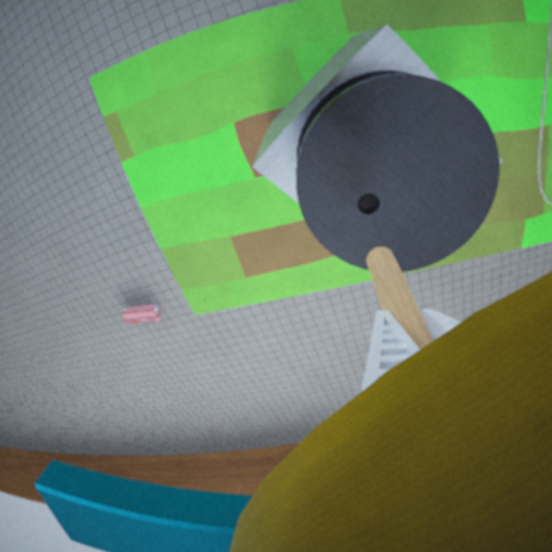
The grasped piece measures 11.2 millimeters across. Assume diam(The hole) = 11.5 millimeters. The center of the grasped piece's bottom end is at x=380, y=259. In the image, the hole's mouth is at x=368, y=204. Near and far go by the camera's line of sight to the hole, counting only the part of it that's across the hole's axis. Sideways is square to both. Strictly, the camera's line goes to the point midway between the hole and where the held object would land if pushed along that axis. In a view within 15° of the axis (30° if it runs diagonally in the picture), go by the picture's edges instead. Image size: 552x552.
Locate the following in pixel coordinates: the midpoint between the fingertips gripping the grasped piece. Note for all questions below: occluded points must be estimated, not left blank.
x=404, y=316

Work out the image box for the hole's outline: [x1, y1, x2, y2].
[357, 193, 379, 214]

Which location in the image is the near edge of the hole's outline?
x=364, y=194

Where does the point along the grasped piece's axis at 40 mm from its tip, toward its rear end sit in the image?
x=402, y=316

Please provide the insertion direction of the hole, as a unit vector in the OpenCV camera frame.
[-0.02, -0.56, 0.83]

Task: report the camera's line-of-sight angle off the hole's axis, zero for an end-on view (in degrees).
26 degrees

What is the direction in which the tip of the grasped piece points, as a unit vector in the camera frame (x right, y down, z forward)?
[0.00, -0.46, 0.89]

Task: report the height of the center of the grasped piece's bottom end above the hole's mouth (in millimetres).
40.3 mm

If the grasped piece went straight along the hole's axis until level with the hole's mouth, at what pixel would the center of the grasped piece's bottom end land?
x=364, y=215

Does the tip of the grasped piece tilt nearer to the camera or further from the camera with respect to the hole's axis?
further

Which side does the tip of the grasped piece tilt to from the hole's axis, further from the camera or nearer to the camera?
further

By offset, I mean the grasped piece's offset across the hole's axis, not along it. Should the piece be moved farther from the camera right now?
No

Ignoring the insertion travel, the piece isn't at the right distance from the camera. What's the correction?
Bring it closer to the camera.
